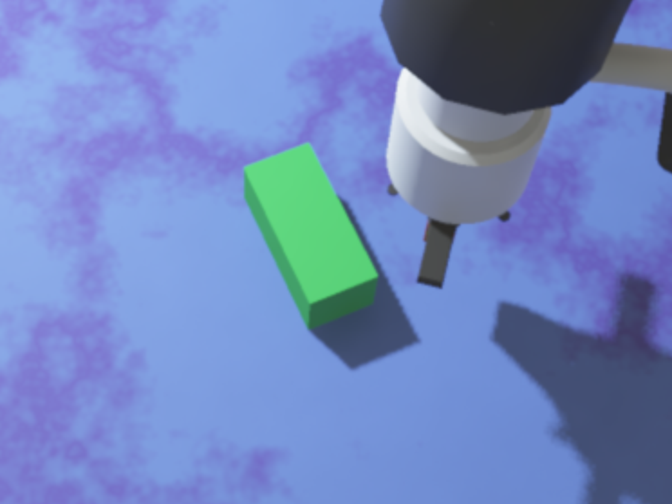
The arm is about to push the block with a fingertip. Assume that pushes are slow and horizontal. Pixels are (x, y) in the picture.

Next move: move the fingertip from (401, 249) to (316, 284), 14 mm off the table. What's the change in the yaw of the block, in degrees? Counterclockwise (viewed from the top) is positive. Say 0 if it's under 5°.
-39

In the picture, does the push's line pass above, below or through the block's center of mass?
Below it
